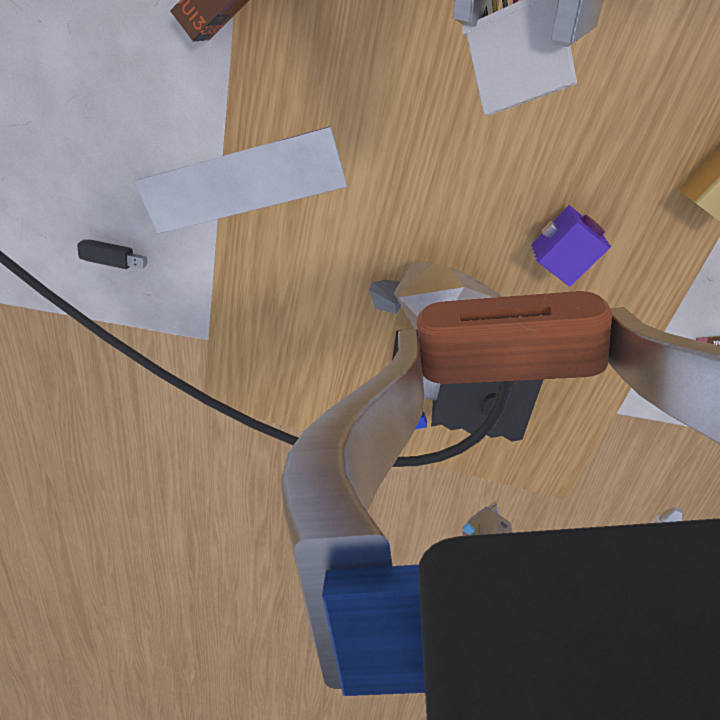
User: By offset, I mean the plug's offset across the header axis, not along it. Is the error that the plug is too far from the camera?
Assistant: Yes

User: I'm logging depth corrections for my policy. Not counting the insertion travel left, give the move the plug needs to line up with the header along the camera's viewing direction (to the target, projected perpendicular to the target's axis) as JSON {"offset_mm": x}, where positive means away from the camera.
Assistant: {"offset_mm": -31.7}

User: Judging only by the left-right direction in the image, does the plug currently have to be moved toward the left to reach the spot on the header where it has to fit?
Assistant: Yes

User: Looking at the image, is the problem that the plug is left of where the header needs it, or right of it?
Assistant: It's right of it.

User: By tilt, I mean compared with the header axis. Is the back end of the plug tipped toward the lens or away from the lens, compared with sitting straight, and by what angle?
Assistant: Away from the lens, 16°

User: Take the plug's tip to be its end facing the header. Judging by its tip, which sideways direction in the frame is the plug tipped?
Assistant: Right

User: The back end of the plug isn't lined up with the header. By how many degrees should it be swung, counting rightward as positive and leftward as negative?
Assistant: +11°

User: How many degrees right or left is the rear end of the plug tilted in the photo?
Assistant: 11° left.
